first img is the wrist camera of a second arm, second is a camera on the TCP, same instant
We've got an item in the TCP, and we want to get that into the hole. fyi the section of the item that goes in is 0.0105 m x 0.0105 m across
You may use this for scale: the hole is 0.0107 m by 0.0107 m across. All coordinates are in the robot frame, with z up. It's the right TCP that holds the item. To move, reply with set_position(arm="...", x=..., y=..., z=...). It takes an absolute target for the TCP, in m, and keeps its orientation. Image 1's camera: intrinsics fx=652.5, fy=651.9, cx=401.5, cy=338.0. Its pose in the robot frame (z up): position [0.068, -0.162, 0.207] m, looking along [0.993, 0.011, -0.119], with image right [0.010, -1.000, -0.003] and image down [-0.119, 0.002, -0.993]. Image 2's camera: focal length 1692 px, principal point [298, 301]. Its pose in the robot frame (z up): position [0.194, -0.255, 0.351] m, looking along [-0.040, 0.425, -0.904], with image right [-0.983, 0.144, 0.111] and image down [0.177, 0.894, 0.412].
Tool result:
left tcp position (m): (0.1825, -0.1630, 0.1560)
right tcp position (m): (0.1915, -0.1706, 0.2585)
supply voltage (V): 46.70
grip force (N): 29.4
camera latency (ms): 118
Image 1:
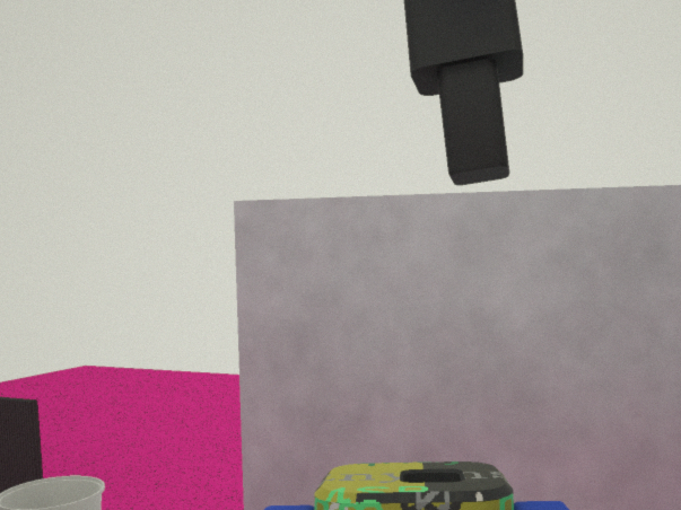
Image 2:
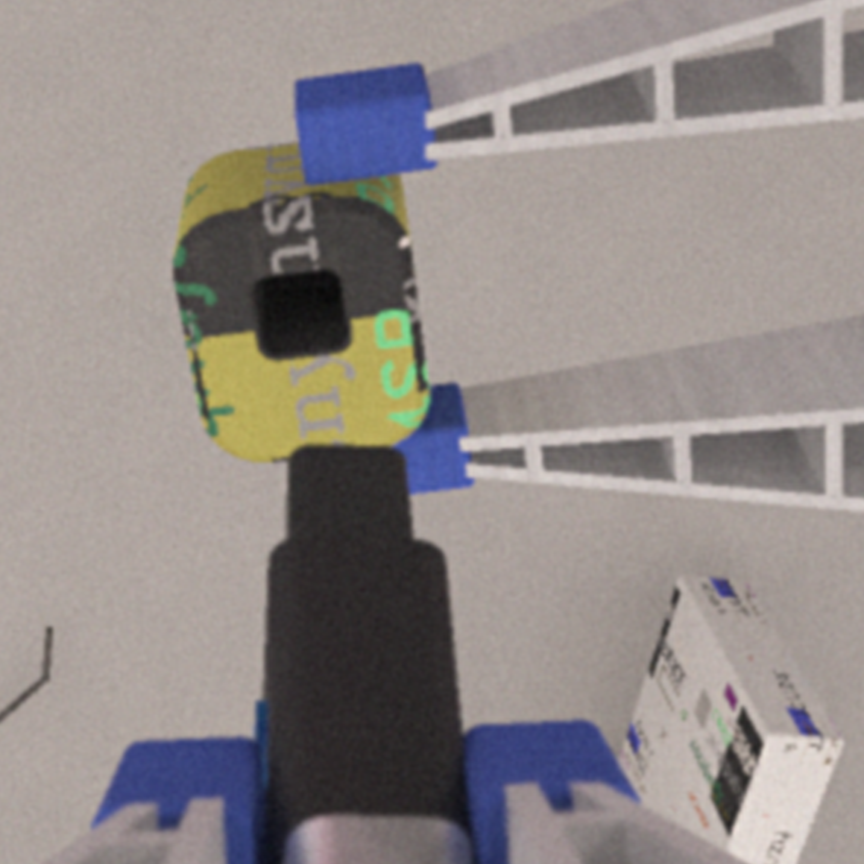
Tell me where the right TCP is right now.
(0.1915, -0.1706, 0.2585)
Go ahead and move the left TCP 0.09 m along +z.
set_position(arm="left", x=0.1825, y=-0.1630, z=0.2460)
